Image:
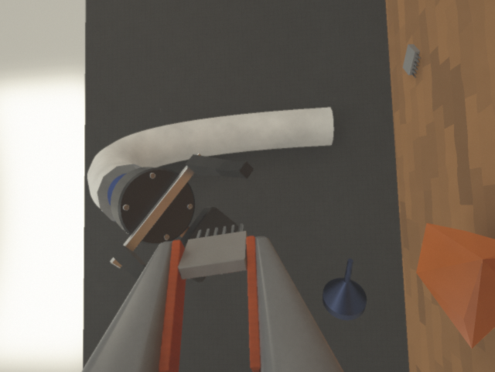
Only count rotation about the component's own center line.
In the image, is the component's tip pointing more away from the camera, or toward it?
away

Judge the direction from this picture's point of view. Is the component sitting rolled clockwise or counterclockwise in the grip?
counterclockwise

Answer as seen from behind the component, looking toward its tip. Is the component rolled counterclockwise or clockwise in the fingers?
counterclockwise

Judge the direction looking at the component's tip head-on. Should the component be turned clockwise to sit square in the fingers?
no
